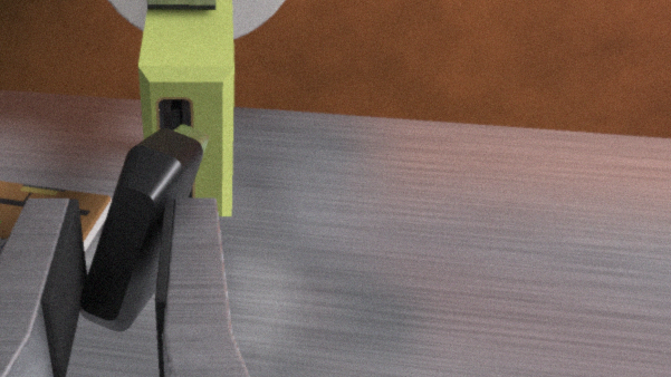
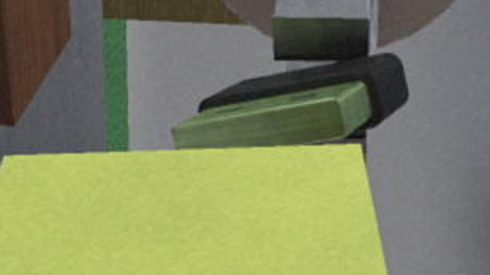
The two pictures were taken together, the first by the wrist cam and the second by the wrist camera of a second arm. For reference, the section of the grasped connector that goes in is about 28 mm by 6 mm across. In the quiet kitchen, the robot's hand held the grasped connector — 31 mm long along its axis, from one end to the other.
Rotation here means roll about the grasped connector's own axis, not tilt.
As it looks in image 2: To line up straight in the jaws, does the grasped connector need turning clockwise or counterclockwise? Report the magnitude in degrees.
Clockwise, 19°
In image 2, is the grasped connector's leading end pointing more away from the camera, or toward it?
Toward
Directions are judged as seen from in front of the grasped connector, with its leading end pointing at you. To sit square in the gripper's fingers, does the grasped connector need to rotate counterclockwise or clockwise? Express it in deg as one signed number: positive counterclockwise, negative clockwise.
-19
